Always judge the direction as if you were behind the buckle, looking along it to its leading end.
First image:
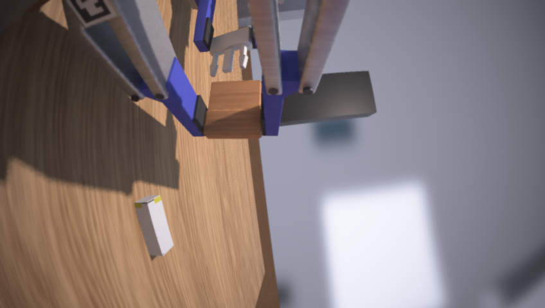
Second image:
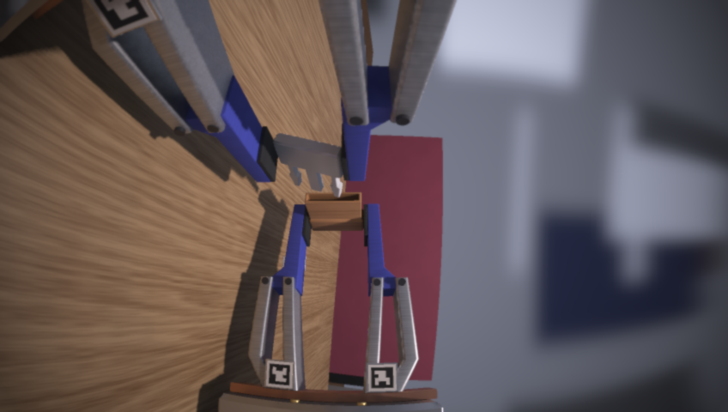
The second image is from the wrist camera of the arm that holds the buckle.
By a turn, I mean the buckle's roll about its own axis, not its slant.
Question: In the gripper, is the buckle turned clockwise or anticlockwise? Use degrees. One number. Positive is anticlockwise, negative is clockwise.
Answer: -18
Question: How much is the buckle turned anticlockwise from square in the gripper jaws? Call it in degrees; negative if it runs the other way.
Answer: -18
